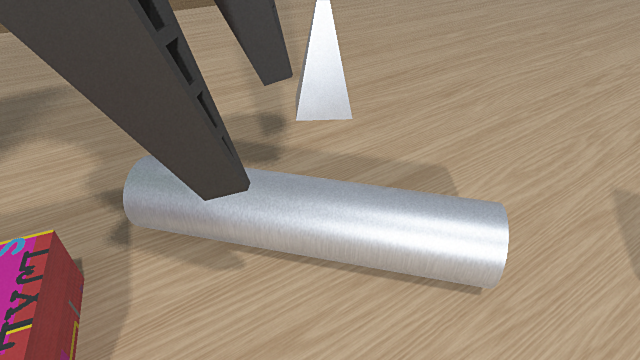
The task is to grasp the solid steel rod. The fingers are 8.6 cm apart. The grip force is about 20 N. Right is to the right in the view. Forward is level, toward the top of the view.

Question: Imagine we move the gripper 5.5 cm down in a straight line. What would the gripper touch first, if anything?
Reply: Nothing
